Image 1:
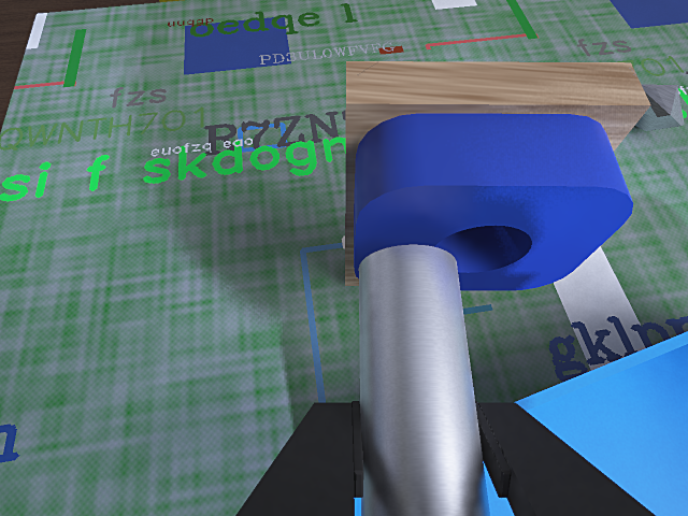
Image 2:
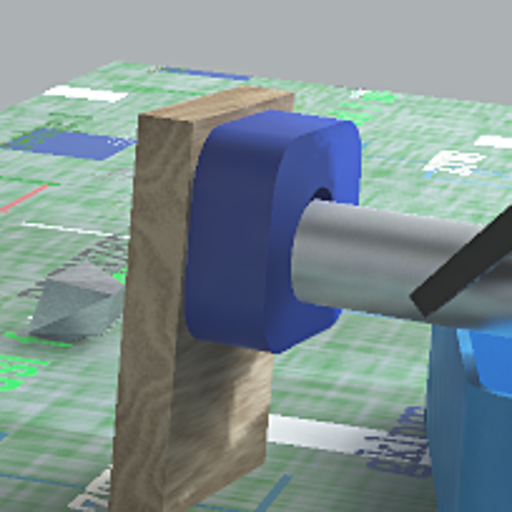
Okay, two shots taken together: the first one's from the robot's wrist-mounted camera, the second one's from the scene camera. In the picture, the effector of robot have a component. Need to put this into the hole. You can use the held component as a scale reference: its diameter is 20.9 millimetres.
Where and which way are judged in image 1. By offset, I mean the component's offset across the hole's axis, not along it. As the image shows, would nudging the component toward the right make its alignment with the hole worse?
No
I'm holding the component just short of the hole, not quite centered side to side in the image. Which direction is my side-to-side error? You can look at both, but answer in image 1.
Leftward.
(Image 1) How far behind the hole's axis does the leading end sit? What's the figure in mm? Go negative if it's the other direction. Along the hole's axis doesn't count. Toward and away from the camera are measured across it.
-4.8
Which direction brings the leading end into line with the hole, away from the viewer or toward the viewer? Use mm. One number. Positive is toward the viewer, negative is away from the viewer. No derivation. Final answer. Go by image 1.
-4.8
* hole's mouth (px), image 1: (480, 251)
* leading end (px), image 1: (407, 268)
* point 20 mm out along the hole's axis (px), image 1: (494, 338)
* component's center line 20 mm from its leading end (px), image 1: (413, 360)
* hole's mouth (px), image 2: (316, 237)
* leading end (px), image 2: (309, 250)
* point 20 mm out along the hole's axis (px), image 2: (407, 252)
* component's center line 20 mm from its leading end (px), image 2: (403, 266)
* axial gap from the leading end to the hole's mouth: 4.8 mm
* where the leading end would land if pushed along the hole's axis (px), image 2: (288, 247)
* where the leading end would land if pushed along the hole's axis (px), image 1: (405, 249)
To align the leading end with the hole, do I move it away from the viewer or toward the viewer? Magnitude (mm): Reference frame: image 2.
16.5 mm away
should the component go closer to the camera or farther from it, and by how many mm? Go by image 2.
farther from the camera, 16.5 mm
